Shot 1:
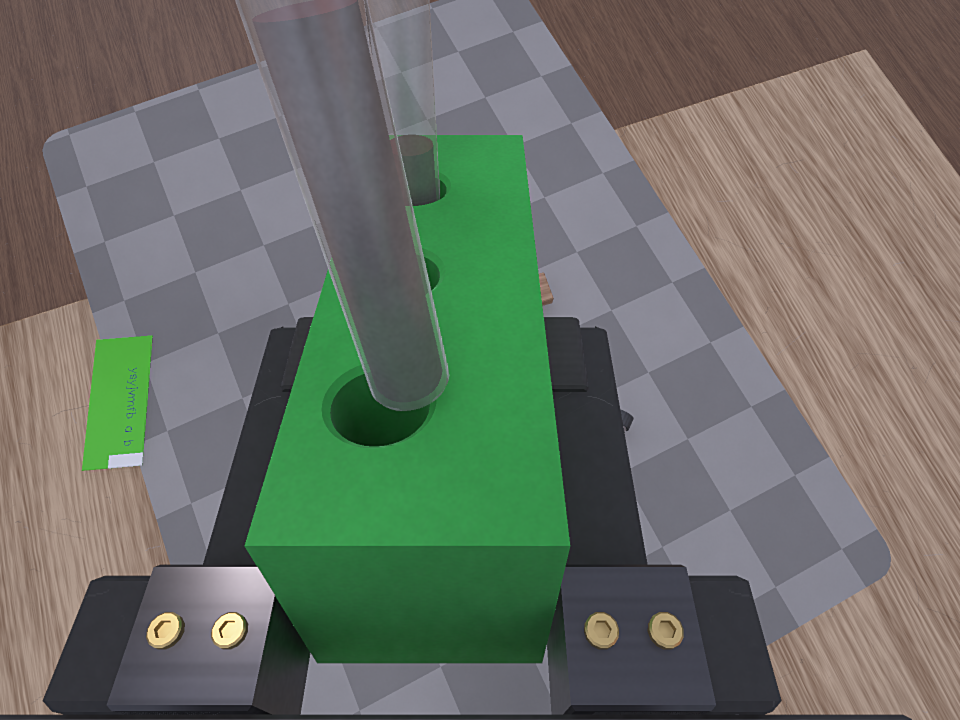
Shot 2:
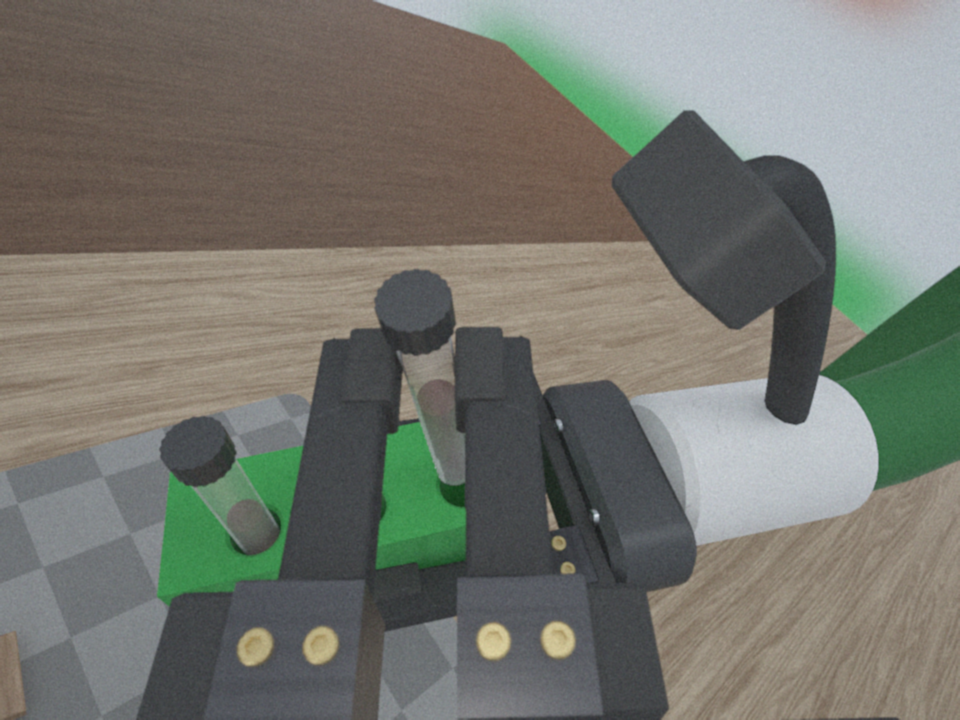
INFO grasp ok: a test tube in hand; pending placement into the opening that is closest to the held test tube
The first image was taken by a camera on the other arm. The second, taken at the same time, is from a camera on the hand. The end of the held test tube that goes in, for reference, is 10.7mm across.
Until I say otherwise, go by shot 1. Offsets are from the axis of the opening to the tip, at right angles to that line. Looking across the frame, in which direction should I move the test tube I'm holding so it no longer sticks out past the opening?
To the left.
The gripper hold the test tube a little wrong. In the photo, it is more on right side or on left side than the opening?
Right side
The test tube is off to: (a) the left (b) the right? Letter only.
b
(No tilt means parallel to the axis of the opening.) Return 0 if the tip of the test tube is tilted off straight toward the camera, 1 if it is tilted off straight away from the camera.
0
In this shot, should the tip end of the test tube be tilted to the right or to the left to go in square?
It should be tilted to the left.
